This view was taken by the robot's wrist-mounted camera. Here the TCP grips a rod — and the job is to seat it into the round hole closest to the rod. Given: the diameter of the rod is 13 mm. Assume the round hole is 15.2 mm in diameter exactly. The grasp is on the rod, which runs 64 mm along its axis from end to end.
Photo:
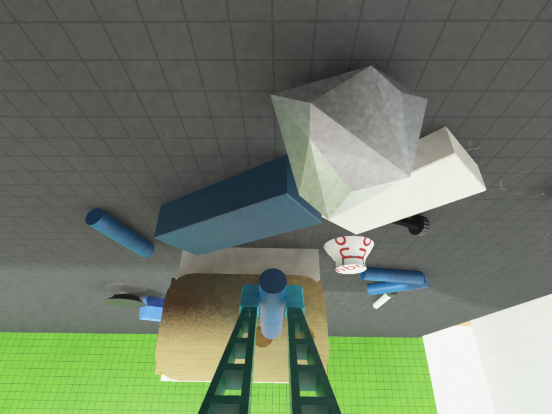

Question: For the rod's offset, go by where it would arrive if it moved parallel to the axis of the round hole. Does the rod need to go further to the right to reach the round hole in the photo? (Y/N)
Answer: N
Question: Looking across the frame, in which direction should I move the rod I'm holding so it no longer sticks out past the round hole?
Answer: To the left.
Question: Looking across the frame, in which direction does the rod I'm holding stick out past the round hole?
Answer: To the right.
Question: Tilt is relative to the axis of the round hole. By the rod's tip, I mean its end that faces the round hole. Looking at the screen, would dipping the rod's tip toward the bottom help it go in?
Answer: No
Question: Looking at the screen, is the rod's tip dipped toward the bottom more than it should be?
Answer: Yes
